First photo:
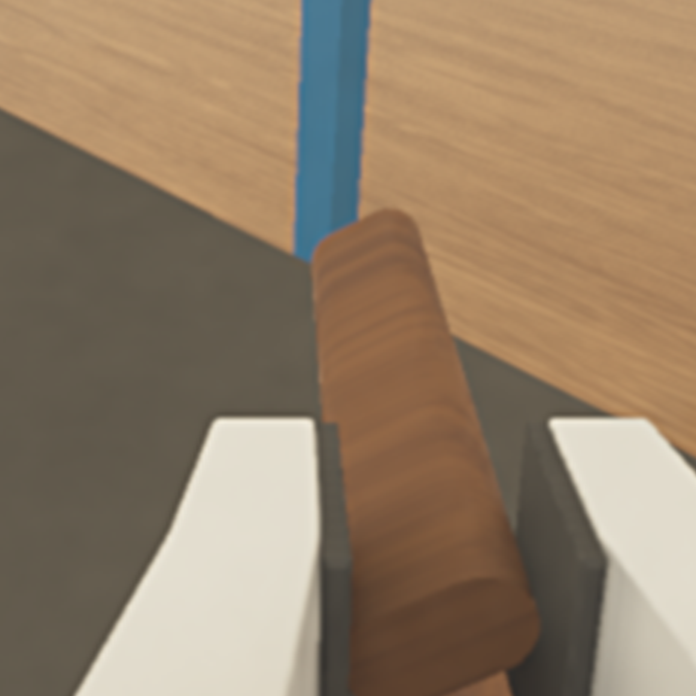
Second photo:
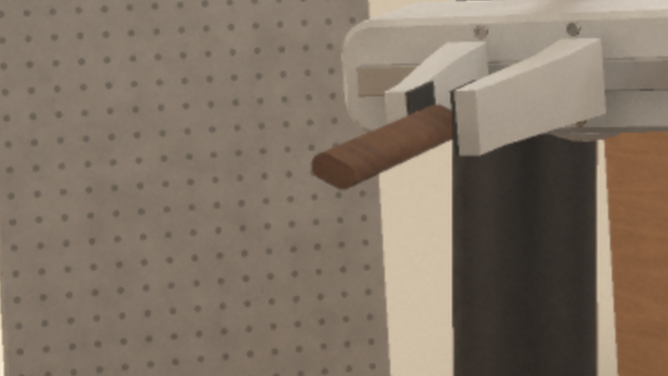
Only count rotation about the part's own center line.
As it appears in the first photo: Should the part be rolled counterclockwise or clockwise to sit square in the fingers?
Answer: clockwise

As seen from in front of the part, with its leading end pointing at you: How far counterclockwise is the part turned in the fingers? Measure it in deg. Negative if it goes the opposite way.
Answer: -28
